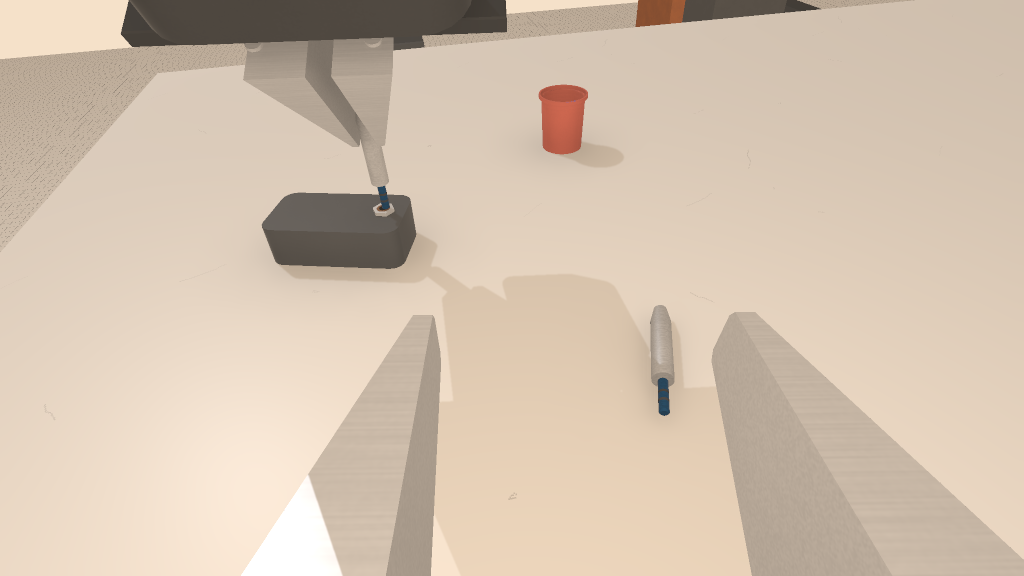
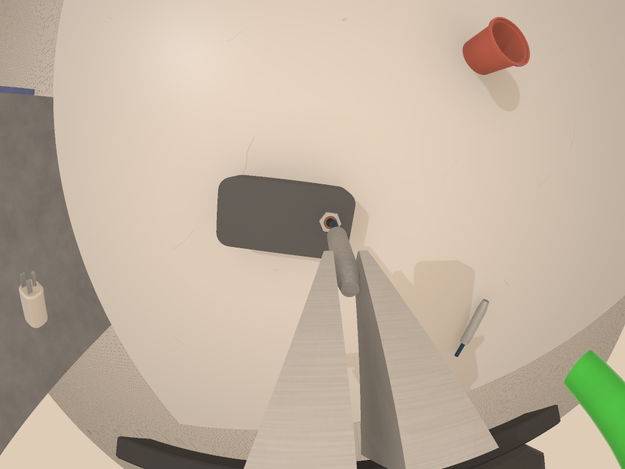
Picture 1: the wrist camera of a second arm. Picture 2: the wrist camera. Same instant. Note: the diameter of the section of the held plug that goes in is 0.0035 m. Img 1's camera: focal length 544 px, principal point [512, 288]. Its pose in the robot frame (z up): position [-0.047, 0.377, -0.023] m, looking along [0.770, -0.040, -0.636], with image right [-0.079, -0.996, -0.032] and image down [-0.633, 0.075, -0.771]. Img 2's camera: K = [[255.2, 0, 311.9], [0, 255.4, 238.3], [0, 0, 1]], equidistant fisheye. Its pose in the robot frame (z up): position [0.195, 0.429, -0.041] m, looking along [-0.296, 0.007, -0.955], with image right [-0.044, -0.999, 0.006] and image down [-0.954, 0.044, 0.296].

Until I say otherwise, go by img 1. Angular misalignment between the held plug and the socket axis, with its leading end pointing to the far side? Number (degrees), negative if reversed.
6
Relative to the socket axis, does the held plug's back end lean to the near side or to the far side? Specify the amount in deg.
near side, 6°
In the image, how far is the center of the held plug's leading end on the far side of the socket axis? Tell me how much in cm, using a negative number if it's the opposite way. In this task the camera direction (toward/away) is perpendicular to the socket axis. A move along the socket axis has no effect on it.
-0.1
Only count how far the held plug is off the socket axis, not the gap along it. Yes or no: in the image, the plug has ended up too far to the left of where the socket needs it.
No
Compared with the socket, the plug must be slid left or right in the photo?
Left
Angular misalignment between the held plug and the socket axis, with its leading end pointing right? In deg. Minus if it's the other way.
1
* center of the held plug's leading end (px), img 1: [386, 207]
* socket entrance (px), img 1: [383, 208]
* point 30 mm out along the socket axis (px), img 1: [370, 145]
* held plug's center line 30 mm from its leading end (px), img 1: [372, 149]
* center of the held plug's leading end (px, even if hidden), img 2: [333, 223]
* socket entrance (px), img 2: [330, 222]
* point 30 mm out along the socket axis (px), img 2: [337, 244]
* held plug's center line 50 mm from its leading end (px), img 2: [350, 289]
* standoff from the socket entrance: 0.0 cm
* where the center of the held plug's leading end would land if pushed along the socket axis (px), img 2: [333, 223]
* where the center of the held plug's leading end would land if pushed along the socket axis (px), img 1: [386, 208]
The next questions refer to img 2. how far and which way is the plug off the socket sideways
1 mm right
